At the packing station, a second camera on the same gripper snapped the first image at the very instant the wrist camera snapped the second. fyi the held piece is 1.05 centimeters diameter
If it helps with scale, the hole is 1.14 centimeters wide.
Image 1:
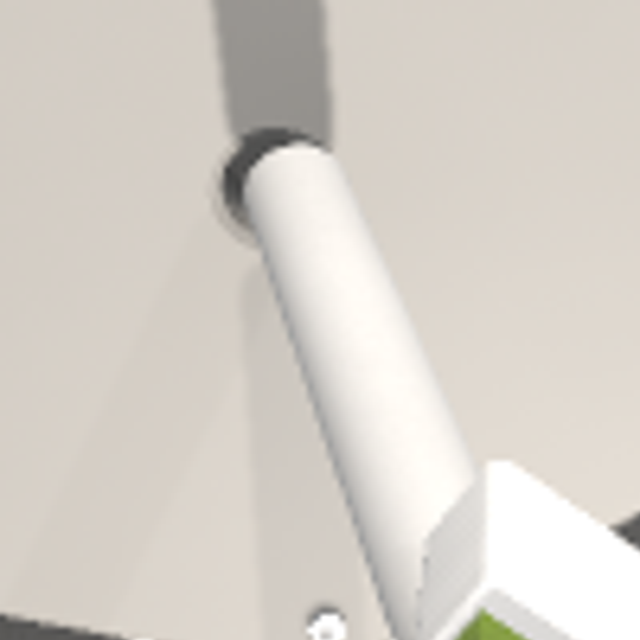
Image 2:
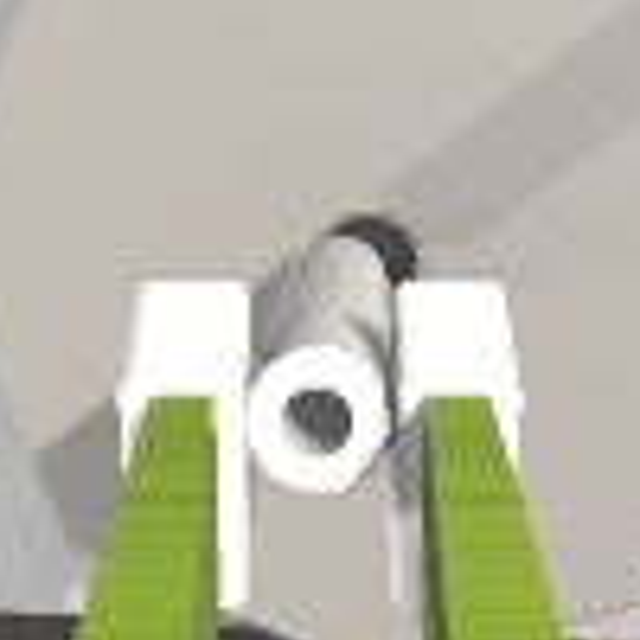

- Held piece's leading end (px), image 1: [296, 192]
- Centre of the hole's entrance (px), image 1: [276, 191]
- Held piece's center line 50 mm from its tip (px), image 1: [412, 487]
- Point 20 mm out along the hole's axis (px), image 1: [271, 263]
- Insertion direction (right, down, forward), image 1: [-0.11, -0.35, 0.93]
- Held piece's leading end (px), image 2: [339, 283]
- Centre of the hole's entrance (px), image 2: [367, 267]
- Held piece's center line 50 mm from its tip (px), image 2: [328, 347]
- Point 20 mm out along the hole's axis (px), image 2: [365, 331]
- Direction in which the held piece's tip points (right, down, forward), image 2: [0.03, -0.19, 0.98]
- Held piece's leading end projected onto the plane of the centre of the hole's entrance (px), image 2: [340, 263]
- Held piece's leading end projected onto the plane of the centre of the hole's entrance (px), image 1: [297, 170]
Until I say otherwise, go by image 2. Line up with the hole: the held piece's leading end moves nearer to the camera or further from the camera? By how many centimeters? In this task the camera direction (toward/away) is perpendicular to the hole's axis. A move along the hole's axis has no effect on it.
Further, 0.03 cm
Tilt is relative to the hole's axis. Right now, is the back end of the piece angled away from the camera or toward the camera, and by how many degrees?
Toward the camera, 14 degrees
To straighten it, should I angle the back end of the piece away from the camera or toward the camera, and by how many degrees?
Away from the camera, 14 degrees
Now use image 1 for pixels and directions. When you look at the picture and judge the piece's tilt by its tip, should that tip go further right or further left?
The tip should go further right.
